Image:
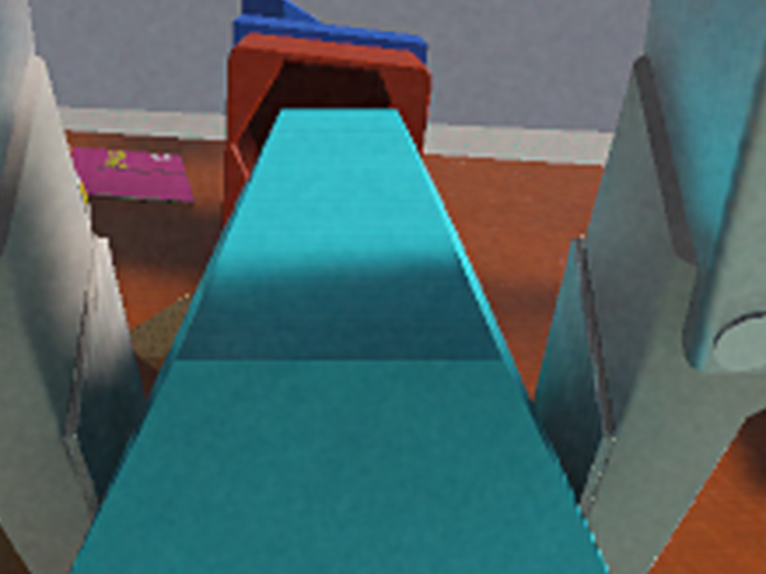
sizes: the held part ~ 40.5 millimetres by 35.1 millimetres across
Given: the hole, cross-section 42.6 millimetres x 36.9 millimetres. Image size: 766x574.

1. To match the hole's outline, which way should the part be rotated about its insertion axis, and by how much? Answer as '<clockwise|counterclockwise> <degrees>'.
clockwise 6
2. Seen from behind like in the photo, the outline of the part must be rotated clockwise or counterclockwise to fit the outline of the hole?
clockwise
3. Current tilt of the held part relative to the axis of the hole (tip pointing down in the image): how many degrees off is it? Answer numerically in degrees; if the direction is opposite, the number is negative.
1
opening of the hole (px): x=323, y=155
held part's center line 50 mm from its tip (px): x=339, y=286
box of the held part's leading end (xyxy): [235, 110, 442, 314]
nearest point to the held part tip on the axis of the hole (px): x=324, y=215
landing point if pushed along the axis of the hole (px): x=335, y=156
